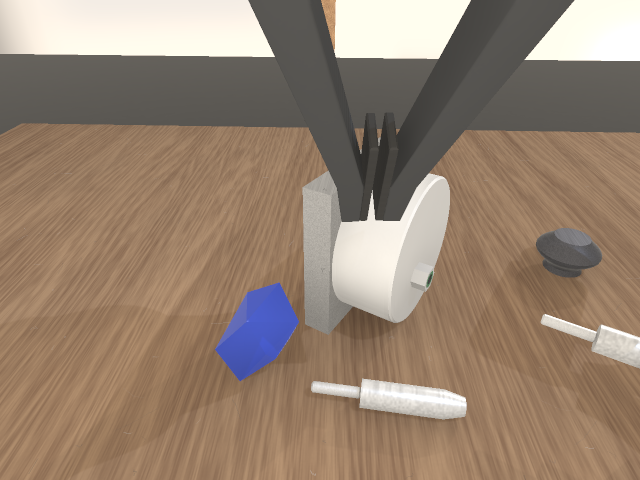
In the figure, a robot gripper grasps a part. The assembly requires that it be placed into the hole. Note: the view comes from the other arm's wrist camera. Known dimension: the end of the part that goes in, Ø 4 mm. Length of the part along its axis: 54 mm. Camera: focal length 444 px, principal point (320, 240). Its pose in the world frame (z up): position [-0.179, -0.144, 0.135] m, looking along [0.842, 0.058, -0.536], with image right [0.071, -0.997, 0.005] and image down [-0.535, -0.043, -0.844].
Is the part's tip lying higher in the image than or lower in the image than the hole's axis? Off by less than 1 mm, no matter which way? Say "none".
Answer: none
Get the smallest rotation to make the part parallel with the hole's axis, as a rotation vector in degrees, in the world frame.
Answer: [0, 0, 0]
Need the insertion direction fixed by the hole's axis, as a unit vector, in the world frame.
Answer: [0.47, 0.88, 0.00]
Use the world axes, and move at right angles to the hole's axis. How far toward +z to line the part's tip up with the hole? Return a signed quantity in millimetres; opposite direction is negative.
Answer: 0.0
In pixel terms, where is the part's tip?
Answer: (541, 318)
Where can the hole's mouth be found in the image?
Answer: (429, 279)
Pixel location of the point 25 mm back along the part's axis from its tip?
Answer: (619, 345)
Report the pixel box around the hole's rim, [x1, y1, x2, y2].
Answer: [427, 274, 431, 284]
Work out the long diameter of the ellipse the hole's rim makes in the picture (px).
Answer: 11 px
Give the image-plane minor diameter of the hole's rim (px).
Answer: 2 px
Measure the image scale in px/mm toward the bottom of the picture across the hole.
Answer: 2.4
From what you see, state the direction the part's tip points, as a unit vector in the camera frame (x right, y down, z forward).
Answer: [-0.84, -0.29, 0.45]
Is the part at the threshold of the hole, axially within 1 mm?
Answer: No
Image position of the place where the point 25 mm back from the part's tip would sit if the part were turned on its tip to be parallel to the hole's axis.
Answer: (619, 345)
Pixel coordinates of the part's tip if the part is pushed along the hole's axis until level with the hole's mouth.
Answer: (429, 279)
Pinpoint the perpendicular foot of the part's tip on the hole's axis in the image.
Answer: (541, 318)
